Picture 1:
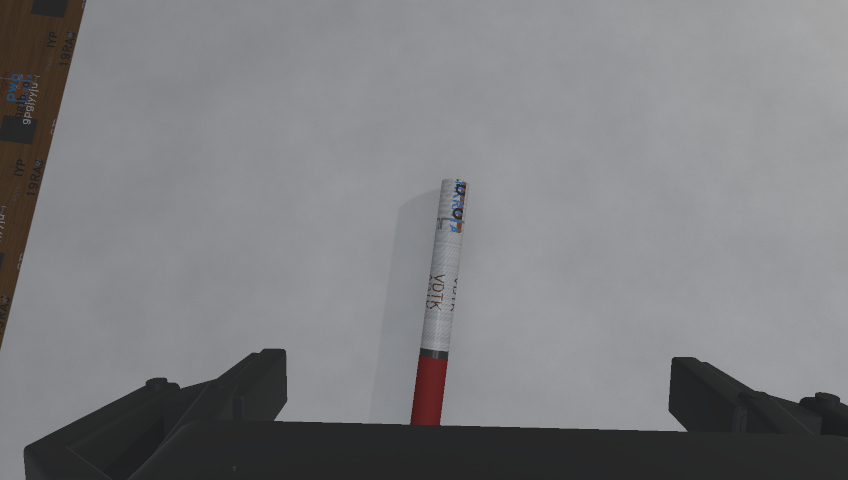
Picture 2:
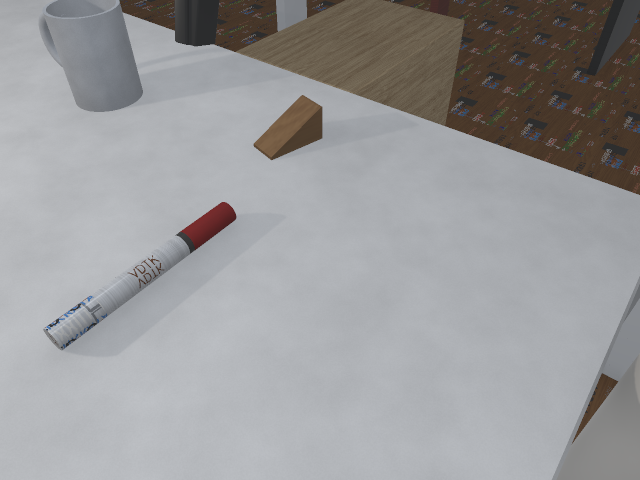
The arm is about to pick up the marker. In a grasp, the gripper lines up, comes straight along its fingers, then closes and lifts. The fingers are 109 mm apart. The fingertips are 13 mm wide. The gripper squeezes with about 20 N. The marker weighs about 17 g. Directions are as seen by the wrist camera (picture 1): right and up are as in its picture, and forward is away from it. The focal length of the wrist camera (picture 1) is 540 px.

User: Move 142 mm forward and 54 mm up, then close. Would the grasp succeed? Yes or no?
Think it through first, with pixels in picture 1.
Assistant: Open fingertips: [352, 212] and [551, 215]
Their height above the table: 21 mm
Way in: clear.
Between the pads: nothing. They close 4 mm short of it.
Answer: No
